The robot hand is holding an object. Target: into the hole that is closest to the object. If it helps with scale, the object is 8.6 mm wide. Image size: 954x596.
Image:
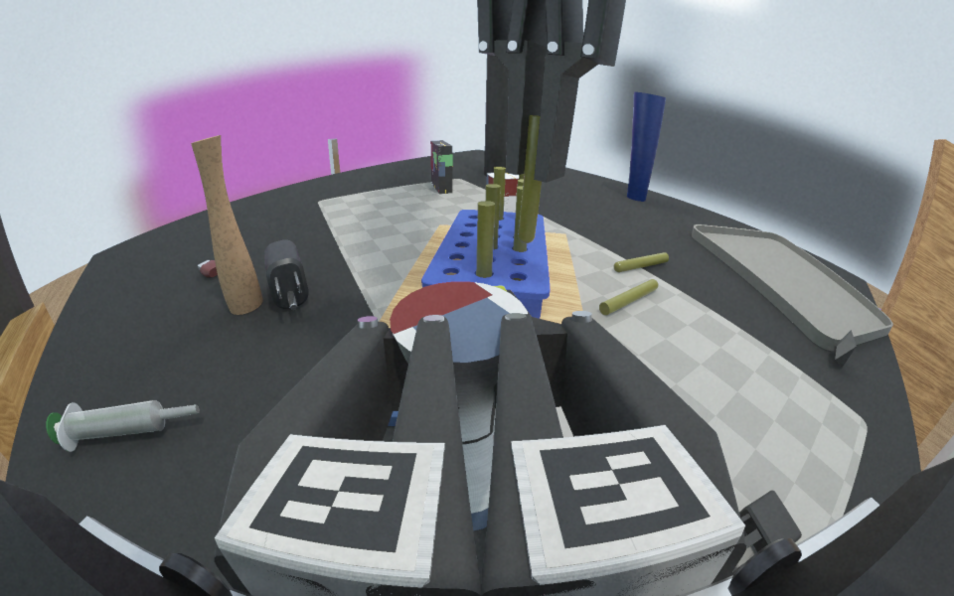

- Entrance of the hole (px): x=517, y=276
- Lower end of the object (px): x=525, y=242
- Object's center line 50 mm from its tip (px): x=536, y=144
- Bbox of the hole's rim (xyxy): [509, 272, 526, 280]
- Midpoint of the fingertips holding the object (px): x=535, y=174
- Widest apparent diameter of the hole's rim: 17 px
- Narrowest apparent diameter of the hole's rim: 8 px
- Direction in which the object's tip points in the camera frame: [-0.04, 0.84, 0.55]
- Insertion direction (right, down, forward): [-0.01, 0.85, 0.53]
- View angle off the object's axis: 66°
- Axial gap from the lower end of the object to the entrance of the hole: 20 mm
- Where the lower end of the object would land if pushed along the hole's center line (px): x=522, y=277
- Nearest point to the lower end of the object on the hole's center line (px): x=520, y=241
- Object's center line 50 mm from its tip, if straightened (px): x=532, y=143
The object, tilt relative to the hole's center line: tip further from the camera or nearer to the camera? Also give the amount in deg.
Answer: Further, 1°
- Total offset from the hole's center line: 3 mm
